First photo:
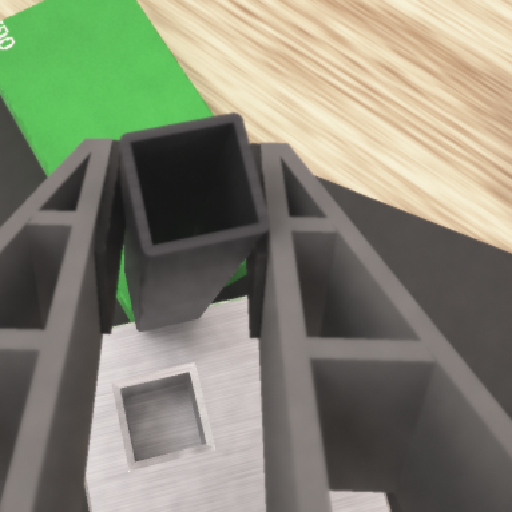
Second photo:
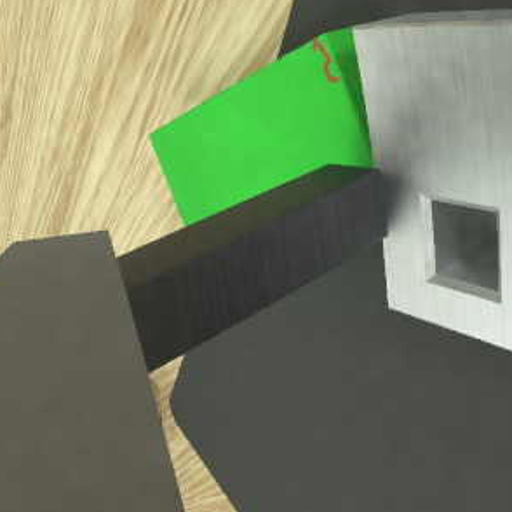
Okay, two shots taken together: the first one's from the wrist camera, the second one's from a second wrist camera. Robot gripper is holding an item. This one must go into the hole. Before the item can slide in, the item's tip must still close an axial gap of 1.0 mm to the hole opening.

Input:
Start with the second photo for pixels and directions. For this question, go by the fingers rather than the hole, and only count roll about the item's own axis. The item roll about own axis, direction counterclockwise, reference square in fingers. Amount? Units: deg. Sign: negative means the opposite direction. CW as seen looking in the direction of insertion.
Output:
14

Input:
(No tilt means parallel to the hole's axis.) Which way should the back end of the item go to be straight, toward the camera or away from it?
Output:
Away from the camera, by 6°.

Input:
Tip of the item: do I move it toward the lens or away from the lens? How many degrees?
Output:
Toward the lens, 6°

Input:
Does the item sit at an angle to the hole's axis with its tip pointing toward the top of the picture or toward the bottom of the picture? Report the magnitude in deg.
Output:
2 deg up

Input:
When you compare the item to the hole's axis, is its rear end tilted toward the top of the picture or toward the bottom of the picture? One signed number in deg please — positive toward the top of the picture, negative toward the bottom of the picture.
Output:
-2

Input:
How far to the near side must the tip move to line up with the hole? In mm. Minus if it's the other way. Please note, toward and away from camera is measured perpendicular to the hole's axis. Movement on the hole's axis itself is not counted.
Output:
19.8

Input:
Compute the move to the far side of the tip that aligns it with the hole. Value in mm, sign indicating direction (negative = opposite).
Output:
-19.8
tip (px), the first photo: (162, 292)
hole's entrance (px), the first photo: (162, 415)
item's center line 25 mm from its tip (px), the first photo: (167, 275)
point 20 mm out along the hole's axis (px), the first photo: (162, 405)
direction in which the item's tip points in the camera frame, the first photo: [-0.06, 0.26, 0.96]
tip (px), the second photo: (357, 199)
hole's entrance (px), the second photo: (460, 247)
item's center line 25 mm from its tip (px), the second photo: (280, 238)
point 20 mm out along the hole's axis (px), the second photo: (397, 285)
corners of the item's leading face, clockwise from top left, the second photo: (325, 163), (381, 168), (388, 238), (333, 228)
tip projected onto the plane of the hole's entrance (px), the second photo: (360, 198)
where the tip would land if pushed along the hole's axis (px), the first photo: (162, 293)

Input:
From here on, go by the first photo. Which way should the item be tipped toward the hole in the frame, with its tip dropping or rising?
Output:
dropping

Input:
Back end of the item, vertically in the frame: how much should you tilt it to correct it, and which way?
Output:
6°, up
